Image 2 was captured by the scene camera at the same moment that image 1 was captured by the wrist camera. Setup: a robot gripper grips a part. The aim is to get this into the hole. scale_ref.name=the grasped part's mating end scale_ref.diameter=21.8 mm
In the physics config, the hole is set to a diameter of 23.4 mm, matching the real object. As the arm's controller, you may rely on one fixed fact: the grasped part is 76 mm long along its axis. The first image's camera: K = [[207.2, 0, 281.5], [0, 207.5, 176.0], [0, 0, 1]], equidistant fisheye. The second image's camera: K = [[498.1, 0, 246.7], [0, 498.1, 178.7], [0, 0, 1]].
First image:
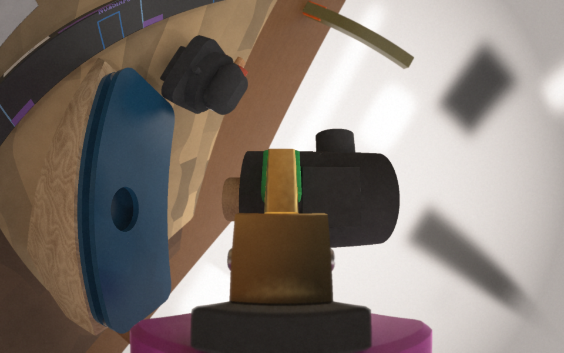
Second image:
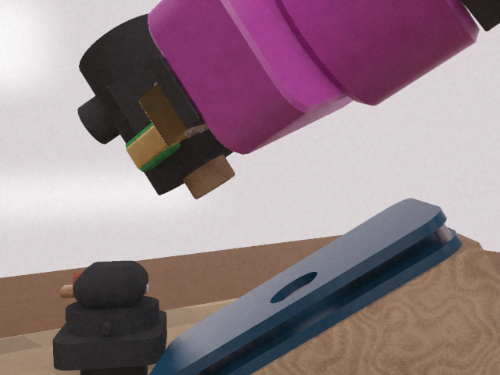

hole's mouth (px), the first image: (125, 209)
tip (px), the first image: (227, 199)
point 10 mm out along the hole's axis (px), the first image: (139, 210)
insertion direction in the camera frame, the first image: [-1.00, 0.00, 0.00]
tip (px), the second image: (215, 187)
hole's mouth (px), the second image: (293, 287)
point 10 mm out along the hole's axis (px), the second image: (280, 267)
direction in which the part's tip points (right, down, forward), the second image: [0.53, 0.84, -0.02]
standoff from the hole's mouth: 54 mm
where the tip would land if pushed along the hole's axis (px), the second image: (279, 287)
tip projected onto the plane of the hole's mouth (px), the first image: (141, 195)
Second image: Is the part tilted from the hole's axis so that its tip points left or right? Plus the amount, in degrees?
0°
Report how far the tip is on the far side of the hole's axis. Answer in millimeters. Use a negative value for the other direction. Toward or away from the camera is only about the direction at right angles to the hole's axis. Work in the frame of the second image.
15
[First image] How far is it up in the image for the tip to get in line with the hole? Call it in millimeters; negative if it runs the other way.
-8
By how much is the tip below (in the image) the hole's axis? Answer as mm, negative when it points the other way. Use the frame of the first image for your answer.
-8
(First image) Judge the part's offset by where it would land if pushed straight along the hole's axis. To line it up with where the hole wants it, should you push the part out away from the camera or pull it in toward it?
Pull in
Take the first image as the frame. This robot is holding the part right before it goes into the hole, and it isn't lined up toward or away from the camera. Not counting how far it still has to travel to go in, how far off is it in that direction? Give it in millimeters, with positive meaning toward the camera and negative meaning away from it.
-14 mm
